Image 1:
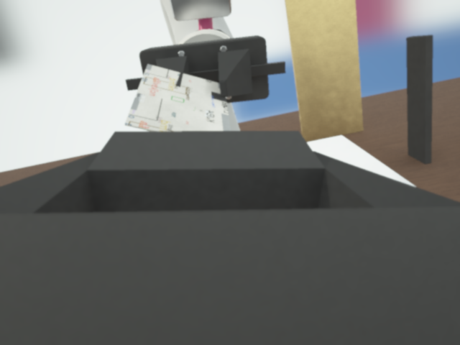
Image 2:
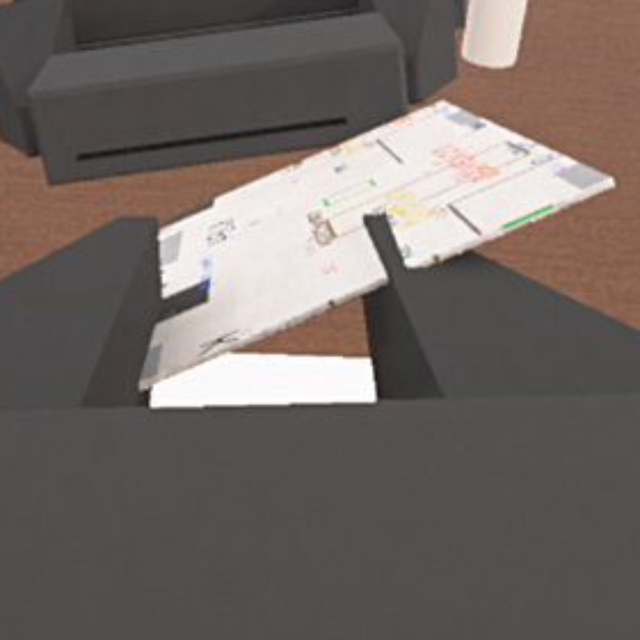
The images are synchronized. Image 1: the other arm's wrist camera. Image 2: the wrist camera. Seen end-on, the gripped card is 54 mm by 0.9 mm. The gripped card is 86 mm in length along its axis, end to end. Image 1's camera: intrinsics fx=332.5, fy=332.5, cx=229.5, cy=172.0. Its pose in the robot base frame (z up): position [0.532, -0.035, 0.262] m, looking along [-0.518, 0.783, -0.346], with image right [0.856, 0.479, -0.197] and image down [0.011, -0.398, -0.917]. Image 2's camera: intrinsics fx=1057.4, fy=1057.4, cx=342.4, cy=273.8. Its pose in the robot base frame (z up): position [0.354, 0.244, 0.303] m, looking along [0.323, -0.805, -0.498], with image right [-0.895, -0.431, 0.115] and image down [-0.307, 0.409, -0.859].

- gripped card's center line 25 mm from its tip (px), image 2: (315, 186)
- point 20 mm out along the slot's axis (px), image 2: (212, 170)
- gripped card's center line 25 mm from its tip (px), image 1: (183, 114)
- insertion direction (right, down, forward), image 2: [-0.11, -0.40, 0.91]
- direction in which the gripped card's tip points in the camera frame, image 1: [0.07, 0.59, -0.80]
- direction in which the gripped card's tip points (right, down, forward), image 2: [-0.11, -0.25, 0.96]

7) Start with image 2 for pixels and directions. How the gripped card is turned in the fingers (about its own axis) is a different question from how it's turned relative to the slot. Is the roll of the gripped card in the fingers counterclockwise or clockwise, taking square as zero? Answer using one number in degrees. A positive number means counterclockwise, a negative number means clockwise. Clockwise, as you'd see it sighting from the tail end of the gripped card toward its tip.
22.8

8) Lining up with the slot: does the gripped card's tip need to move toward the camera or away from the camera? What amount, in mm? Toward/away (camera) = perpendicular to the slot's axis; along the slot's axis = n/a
away, 1.2 mm

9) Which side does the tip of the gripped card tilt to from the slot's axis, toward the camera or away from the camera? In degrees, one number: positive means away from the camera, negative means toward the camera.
9.2

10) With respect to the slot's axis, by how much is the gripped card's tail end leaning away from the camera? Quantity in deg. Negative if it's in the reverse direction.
-9.2
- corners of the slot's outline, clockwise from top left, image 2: (79, 154), (342, 117), (343, 124), (80, 161)
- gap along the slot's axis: 25.7 mm
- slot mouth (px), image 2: (212, 139)
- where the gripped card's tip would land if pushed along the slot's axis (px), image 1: (176, 159)
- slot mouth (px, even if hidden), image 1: (215, 160)
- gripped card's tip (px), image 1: (180, 137)
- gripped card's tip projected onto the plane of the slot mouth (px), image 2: (293, 124)
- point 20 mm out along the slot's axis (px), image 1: (214, 143)
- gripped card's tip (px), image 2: (303, 163)

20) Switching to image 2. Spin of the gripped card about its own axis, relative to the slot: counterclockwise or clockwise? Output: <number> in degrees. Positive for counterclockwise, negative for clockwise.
15.3

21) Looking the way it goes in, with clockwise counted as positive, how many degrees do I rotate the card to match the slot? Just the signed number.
+15.3
